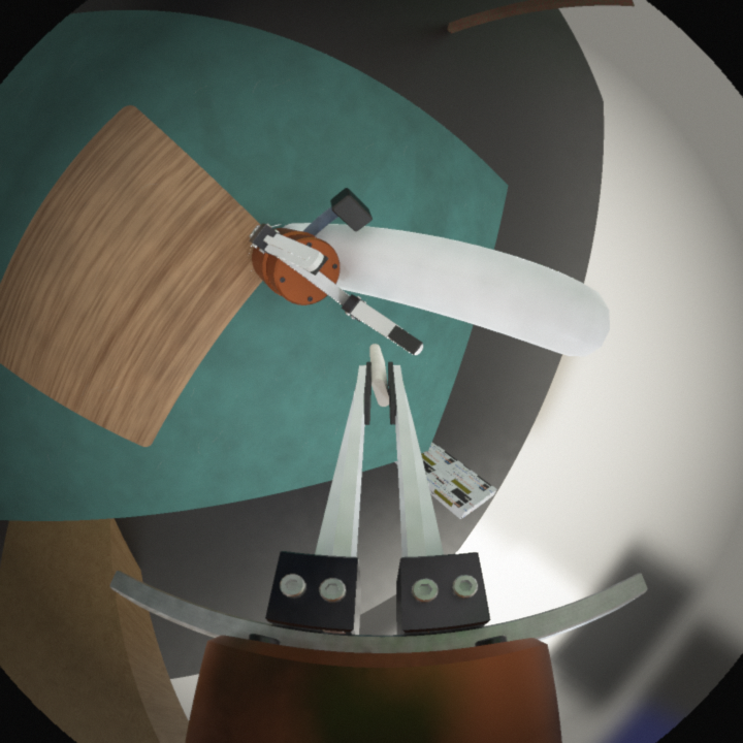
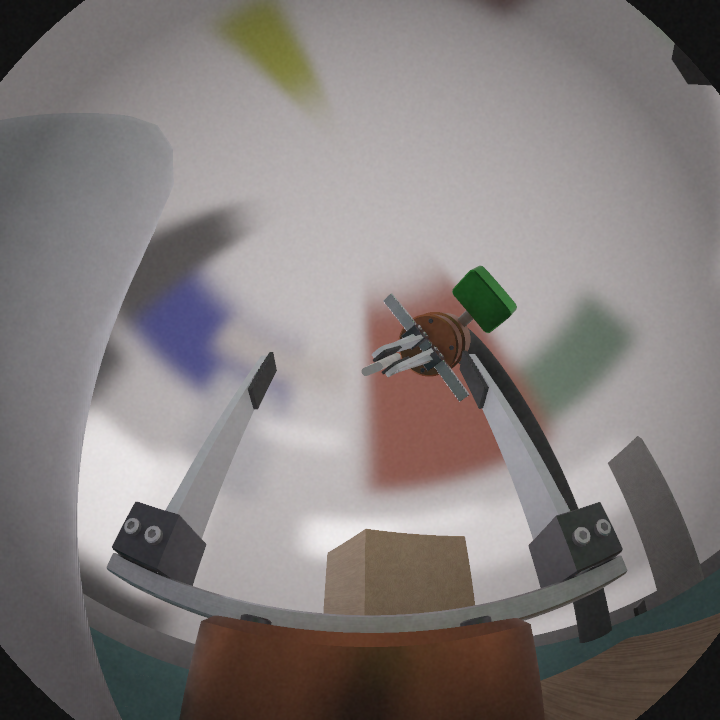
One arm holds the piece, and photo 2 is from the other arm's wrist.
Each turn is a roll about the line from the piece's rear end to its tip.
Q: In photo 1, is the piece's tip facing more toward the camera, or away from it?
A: away

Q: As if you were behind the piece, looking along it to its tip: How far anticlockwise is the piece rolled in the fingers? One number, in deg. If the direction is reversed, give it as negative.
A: 16

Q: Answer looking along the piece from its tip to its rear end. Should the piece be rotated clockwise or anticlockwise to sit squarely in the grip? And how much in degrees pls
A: 16° anticlockwise

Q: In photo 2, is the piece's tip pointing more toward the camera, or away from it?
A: toward

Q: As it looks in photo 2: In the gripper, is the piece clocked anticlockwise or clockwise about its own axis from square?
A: clockwise
